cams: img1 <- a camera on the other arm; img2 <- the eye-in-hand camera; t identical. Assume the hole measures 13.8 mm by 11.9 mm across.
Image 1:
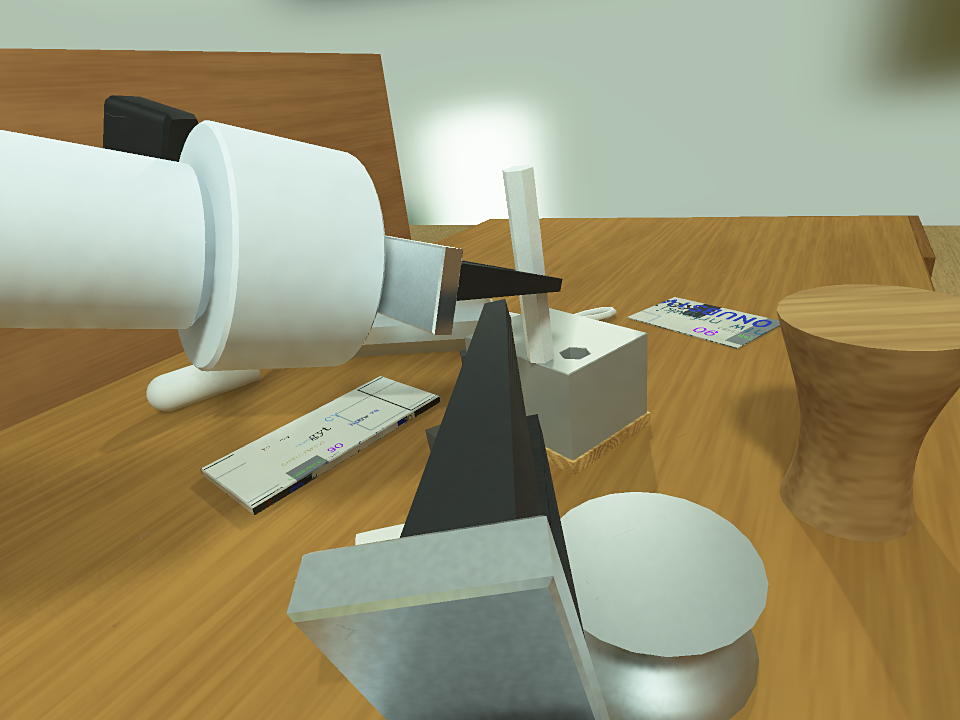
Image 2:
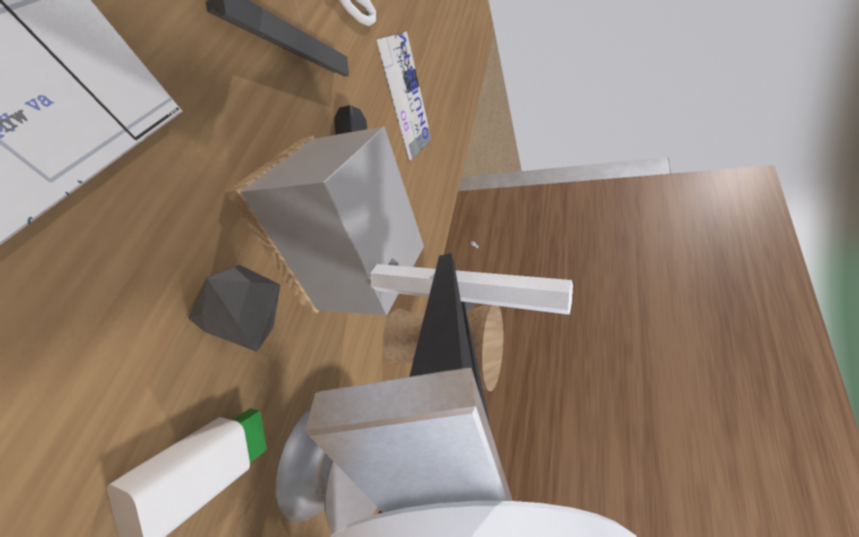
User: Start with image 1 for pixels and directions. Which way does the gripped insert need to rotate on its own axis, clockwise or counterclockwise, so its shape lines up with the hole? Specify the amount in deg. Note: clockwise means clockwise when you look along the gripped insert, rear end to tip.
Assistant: 0°
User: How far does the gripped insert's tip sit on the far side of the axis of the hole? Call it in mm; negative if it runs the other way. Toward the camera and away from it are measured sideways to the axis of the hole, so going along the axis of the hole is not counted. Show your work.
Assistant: Image 1: tip at (540,357), hole at (574,353)
Image 2: tip at (377,277), hole at (393,272)
Let g be the gap along the axis, d the offset away from image 1's camera, and s the offset to the right in image 1
s ≈ -14.8 mm
In image 1 it looks -1.1 mm out along the axis: 0.91 g + 0.41 d + 0.01 s = -1.1
In image 2 it looks 2.6 mm across the axis (down is positive): -1.0 d + 0.07 s = 2.6
Solving: g = 0.6 mm, d = -3.6 mm
Final answer: -3.6
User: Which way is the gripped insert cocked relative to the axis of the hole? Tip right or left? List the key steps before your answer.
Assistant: Tip at (540,357)
50 mm back along its center line: (527,246)
If it were straight, that would be at (532,243)
The difference has a component of 4.8 px left
At about 2.54 px/mm, that's 4.8 / 2.54 = 1.9 mm
Its rear end leans asin(1.9 / 50) = 2° that way, so its tip points right
Final answer: right
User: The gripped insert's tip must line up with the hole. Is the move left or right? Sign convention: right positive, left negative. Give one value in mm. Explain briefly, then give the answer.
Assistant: Tip at (540,357), hole at (574,353)
Gap along the axis ≈ 0.6 mm
Pushed straight in, it lands at (540,358)
Its miss has a component of 34.2 px left
Scale that way ≈ 2.31 px/mm
Offset = 34.2 / 2.31 = 14.8 mm
Final answer: +14.8
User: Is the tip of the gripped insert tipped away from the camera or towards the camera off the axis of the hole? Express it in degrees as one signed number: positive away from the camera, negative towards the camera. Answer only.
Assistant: +4
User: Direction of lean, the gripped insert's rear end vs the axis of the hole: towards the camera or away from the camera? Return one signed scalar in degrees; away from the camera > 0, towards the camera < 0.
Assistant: -4
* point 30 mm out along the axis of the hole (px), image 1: (571,287)
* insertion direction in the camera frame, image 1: [0.11, 0.90, 0.41]
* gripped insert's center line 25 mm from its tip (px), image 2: (428,282)
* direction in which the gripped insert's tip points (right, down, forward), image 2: [-0.89, -0.07, 0.45]
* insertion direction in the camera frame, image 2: [-0.91, -0.01, 0.41]
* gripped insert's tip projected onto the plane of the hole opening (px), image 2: (376,277)
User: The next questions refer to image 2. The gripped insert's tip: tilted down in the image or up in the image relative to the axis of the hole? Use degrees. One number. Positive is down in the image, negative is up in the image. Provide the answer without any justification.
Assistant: -4
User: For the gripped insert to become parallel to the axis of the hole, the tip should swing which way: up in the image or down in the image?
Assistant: down
